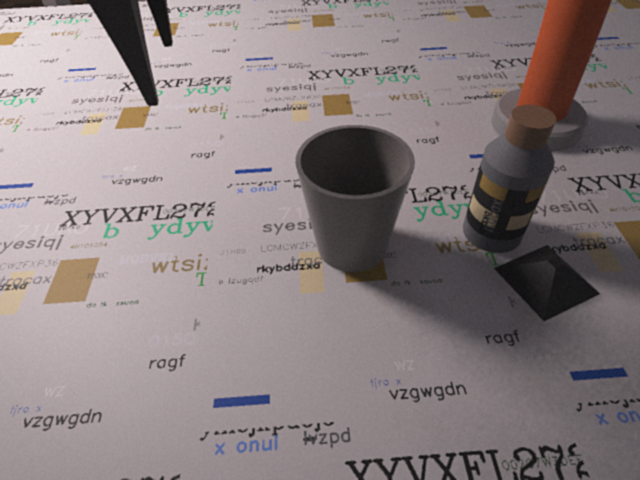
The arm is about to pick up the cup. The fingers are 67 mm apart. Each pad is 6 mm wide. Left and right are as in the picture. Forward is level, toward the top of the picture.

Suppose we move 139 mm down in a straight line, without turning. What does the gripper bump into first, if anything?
Nothing
